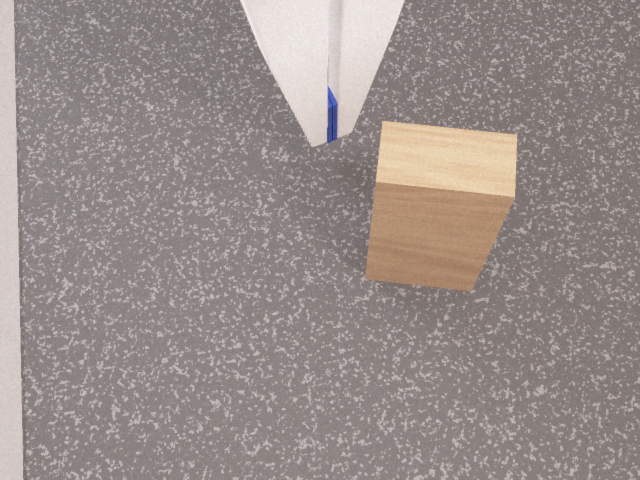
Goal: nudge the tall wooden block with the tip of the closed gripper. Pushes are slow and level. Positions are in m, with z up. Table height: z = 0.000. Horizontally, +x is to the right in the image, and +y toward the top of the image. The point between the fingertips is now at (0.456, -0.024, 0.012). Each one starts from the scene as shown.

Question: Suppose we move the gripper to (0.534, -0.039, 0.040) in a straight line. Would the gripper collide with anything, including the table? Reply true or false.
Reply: false

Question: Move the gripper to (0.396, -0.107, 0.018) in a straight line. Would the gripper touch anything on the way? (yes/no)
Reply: no

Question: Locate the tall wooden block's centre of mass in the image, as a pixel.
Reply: (431, 215)

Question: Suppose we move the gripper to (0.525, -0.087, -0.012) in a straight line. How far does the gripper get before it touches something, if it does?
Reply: About 0.037 m

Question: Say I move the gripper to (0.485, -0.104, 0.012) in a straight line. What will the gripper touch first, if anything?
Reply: The tall wooden block
